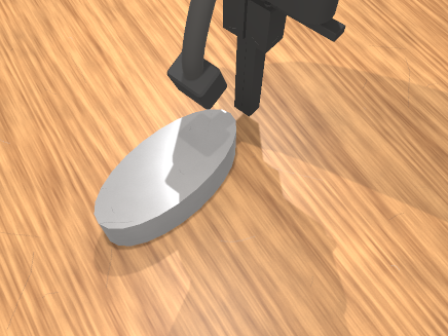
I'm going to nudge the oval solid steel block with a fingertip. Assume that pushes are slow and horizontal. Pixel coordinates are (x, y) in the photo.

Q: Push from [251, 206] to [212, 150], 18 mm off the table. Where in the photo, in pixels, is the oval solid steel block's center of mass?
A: [171, 176]

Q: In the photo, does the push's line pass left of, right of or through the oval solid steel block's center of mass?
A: Right of it

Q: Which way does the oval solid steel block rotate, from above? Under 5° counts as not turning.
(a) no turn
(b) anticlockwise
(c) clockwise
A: b
